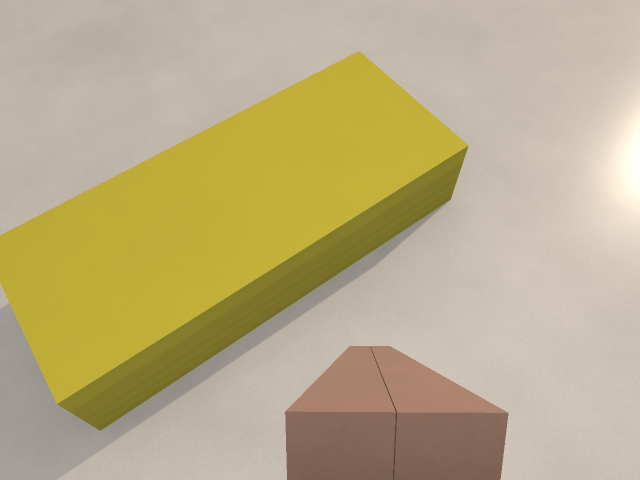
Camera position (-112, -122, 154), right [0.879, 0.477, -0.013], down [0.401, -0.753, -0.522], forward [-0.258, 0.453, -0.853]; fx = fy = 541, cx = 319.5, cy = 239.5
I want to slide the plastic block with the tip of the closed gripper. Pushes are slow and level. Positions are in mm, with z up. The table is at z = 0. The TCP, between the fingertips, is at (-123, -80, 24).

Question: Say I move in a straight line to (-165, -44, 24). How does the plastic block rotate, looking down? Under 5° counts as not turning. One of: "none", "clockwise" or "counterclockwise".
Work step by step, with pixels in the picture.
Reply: The push goes from (368, 371) to (293, 199).
In the picture, it goes mostly up.
The center of mass is at (244, 219). Projected to the push's height, it's at (240, 201).
The push's line passes right of the center of mass.
Pushing up, right of the center of mass, turns it counterclockwise.
Answer: counterclockwise

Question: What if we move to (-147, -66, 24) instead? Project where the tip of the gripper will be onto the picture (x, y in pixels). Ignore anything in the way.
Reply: (313, 284)

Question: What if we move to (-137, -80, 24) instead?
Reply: (318, 345)

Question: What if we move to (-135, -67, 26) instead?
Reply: (349, 301)

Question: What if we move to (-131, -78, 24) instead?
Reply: (342, 348)
